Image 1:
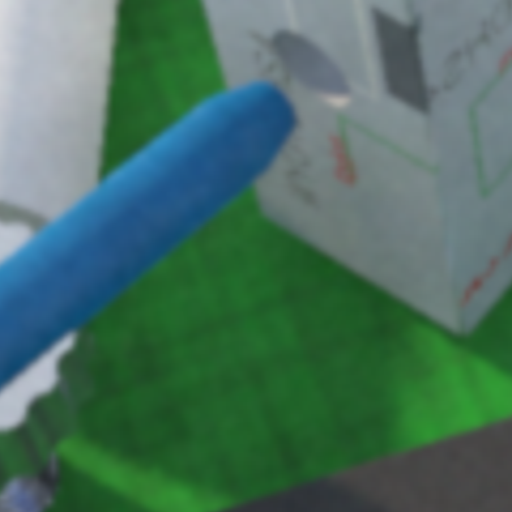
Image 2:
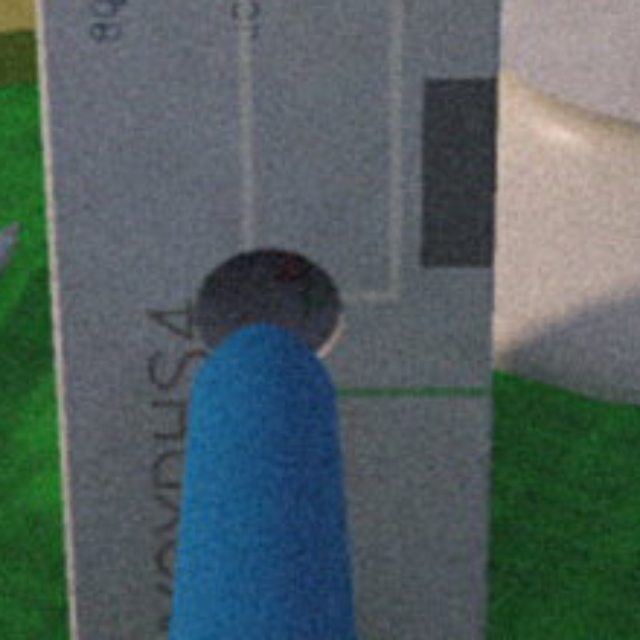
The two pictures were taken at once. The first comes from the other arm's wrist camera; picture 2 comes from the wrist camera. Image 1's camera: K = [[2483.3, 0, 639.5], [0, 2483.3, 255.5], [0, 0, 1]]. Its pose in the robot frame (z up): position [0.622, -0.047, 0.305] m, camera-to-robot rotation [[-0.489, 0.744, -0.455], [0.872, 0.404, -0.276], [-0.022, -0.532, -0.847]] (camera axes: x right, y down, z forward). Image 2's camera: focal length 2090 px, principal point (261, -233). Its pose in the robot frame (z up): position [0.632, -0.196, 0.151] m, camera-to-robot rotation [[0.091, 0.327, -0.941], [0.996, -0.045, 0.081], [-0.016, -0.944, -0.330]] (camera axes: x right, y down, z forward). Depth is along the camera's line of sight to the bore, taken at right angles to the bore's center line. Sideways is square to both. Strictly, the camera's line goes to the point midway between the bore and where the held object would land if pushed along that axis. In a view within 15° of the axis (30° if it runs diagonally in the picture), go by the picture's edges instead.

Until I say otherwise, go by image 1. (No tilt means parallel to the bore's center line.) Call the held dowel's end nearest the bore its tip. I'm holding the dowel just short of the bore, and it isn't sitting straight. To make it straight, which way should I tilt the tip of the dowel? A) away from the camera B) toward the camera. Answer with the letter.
B
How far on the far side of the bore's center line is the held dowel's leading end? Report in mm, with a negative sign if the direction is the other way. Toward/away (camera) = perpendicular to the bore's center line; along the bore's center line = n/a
+1
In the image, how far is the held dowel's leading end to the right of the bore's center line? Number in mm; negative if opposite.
0
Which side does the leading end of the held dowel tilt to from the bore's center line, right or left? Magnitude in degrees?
right, 6.4°
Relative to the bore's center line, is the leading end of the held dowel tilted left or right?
right
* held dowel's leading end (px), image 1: (272, 107)
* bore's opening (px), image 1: (311, 67)
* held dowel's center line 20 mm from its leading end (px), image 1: (168, 191)
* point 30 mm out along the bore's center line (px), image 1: (159, 228)
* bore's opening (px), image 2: (268, 312)
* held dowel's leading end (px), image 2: (262, 370)
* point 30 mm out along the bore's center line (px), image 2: (266, 550)
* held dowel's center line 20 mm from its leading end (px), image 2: (262, 474)
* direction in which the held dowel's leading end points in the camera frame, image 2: [0.00, -0.09, 1.00]
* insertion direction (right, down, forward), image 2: [0.01, -0.33, 0.94]
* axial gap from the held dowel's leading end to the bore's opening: 8 mm
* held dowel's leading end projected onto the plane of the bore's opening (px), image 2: (263, 317)
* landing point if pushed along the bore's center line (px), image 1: (309, 68)
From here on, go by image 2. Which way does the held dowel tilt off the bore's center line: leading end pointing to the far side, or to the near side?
far side
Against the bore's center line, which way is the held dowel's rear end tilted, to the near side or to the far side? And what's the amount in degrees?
near side, 14.0°
